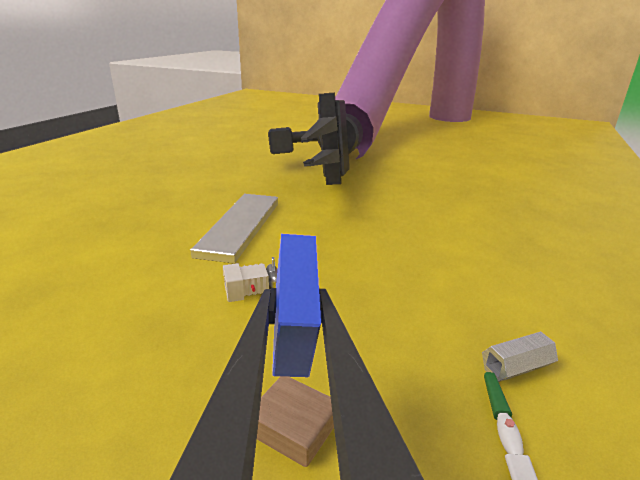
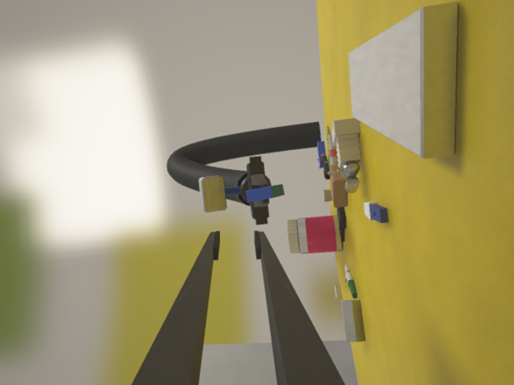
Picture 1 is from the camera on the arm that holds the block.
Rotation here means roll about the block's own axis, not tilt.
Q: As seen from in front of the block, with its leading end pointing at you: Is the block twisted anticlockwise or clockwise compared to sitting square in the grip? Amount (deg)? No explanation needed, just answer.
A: anticlockwise, 6°
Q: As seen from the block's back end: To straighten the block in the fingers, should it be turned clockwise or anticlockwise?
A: anticlockwise
